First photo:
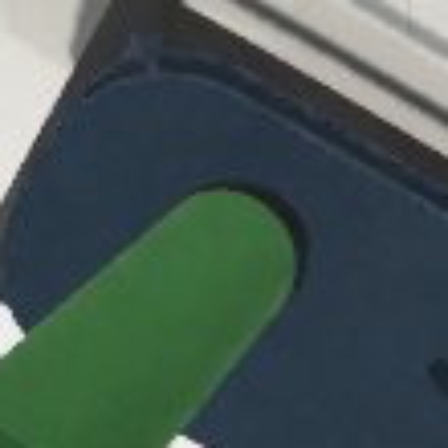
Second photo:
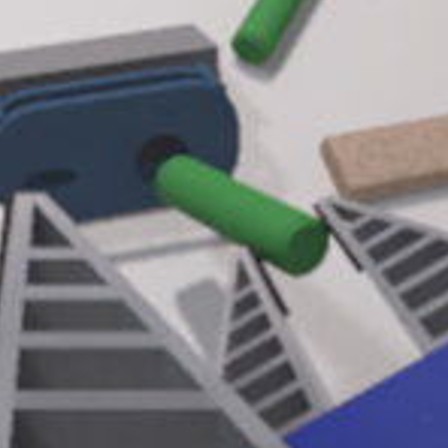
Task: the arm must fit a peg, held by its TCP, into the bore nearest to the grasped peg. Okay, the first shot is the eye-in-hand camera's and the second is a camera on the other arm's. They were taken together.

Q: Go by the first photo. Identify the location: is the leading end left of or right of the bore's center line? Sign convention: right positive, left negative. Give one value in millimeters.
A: -0.5
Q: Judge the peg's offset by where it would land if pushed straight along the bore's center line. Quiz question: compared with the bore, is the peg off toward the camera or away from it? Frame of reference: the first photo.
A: Toward it
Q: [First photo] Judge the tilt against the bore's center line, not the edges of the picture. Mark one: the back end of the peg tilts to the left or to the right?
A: left
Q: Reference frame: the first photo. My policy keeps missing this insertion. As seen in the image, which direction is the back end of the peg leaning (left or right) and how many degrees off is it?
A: Left, 14 degrees
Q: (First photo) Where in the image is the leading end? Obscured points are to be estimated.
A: (230, 254)
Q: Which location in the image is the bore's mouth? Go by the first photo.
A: (234, 253)
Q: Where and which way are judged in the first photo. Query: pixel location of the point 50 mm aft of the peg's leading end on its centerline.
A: (83, 407)
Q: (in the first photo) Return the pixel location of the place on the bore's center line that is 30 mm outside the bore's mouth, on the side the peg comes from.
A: (224, 334)
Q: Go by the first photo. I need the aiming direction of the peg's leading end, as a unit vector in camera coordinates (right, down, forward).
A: [0.33, -0.41, 0.85]
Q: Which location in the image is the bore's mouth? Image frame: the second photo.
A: (162, 160)
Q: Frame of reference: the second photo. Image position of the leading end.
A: (176, 180)
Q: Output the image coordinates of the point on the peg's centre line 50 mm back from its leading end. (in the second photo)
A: (254, 221)
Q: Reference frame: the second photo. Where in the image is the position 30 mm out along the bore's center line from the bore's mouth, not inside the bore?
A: (186, 196)
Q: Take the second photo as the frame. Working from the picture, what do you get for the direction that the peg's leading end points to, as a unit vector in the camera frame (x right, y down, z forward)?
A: [-0.37, -0.25, 0.90]
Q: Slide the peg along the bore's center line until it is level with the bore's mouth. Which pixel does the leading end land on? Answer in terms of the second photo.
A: (168, 167)
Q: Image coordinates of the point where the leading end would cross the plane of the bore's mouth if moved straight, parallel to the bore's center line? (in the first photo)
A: (233, 228)
